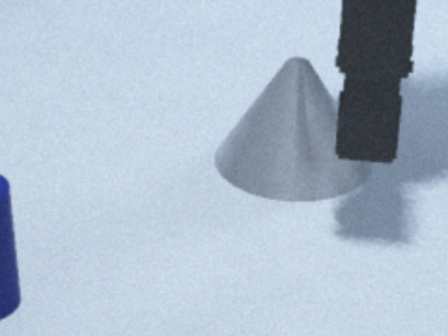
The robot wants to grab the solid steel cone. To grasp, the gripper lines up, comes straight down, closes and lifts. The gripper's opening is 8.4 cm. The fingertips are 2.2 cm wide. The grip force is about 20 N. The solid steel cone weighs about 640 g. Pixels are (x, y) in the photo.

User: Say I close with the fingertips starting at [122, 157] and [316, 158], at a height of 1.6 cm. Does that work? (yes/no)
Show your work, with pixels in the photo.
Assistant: Way in: a finger hits the solid steel cone at [317, 117].
Answer: no
